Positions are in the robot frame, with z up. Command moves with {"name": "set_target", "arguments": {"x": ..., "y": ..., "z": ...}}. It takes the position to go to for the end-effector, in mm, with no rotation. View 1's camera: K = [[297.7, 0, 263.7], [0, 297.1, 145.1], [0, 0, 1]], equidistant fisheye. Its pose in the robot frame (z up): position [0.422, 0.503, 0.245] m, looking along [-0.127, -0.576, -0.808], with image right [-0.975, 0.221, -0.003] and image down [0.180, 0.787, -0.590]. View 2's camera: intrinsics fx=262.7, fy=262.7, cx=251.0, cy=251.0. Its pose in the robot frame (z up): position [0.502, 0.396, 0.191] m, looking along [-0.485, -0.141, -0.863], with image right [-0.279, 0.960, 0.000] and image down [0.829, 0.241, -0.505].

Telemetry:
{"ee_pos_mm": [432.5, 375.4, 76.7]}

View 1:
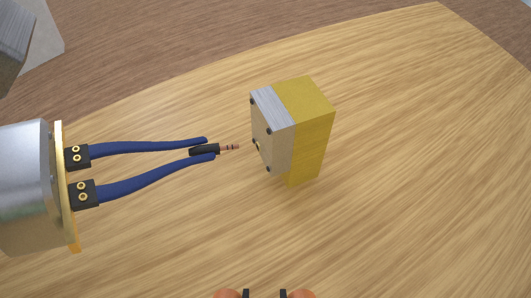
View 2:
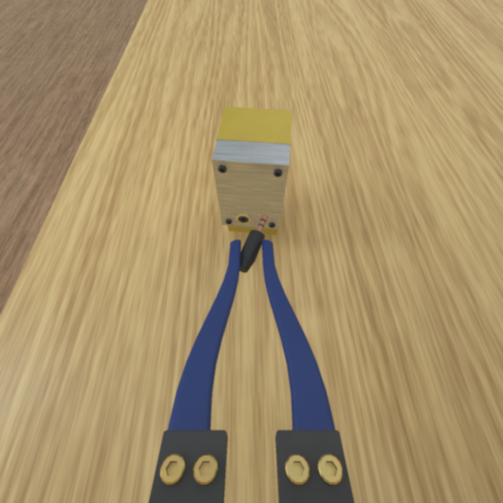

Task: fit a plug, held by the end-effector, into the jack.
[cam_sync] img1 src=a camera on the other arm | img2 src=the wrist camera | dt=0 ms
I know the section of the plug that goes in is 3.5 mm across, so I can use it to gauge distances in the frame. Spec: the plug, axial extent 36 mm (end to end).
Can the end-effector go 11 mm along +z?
{"name": "set_target", "arguments": {"x": 432.5, "y": 375.4, "z": 87.7}}
